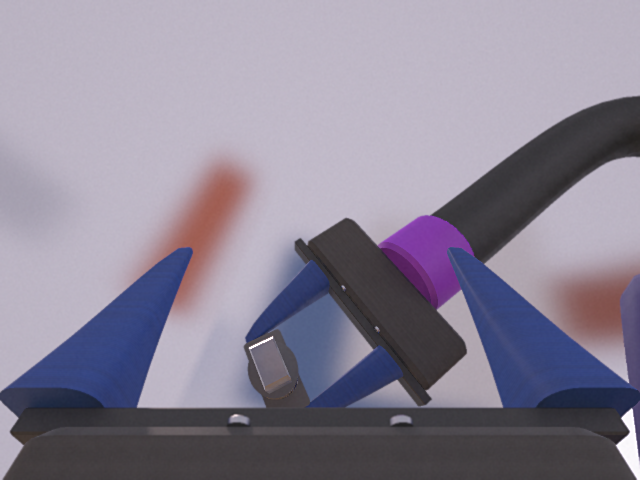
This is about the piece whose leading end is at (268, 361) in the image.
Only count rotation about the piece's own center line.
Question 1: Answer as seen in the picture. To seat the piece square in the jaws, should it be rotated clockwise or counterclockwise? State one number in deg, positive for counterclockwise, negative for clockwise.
+11
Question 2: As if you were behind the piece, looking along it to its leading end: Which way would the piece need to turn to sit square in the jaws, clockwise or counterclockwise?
Clockwise
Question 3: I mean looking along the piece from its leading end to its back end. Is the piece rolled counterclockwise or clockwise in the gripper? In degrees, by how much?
Clockwise, 11°
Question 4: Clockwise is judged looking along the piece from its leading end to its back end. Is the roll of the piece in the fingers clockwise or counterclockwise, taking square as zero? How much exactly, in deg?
Clockwise, 11°
